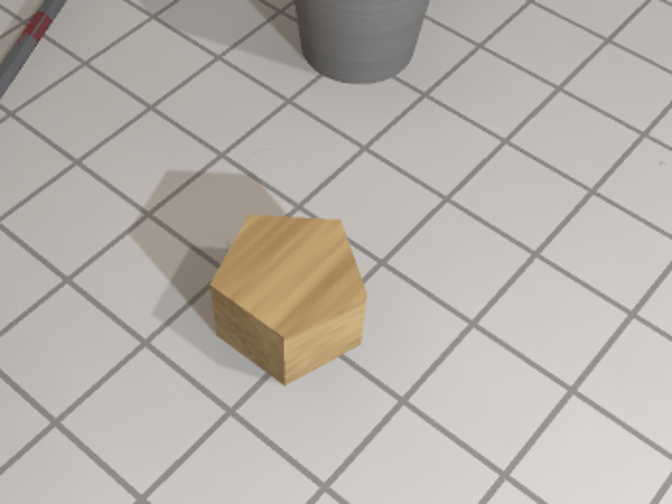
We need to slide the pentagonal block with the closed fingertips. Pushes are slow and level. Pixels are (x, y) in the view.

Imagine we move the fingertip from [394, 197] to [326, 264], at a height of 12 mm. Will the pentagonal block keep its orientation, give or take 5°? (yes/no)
yes
